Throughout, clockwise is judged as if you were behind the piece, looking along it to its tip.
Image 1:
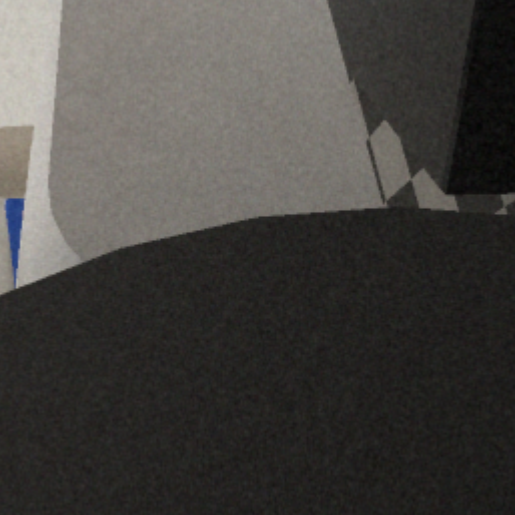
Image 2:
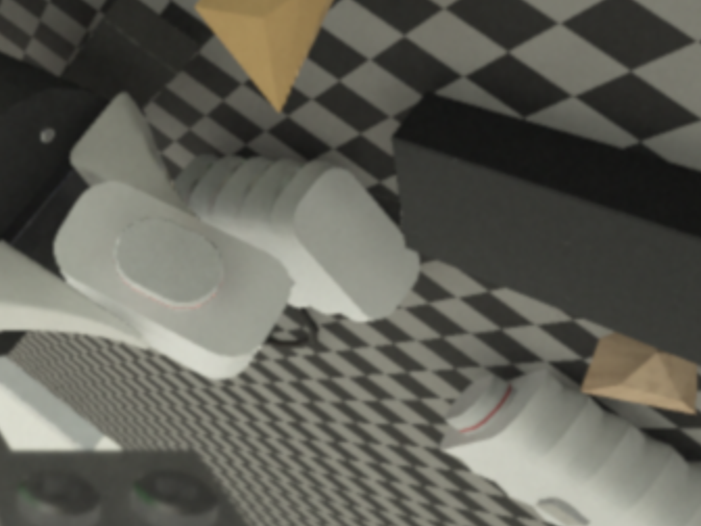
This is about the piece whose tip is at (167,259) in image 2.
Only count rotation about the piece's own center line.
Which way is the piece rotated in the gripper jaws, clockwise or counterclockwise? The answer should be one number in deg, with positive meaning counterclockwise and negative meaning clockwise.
-8.4

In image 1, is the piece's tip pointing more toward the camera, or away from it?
away
